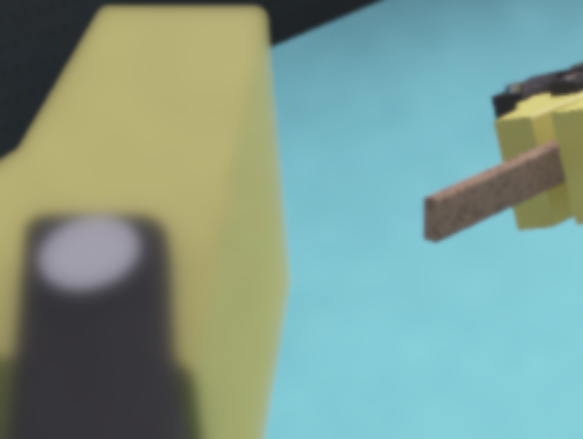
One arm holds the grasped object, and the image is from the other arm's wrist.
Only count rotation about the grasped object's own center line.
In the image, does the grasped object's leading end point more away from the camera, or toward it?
toward
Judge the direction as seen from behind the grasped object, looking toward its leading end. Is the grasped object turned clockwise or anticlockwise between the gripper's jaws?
anticlockwise
